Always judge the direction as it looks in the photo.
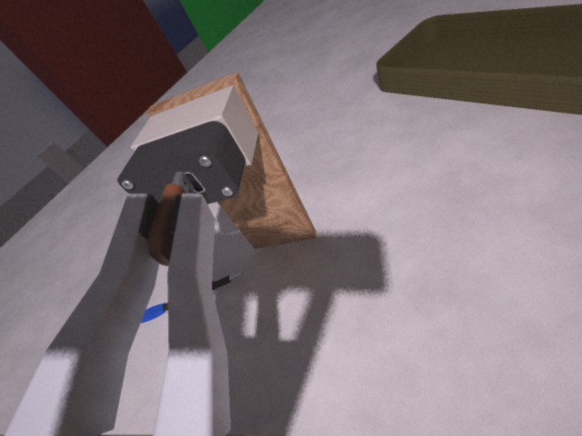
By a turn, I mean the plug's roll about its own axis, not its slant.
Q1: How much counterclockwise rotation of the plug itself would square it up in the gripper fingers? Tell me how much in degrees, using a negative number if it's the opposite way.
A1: -10
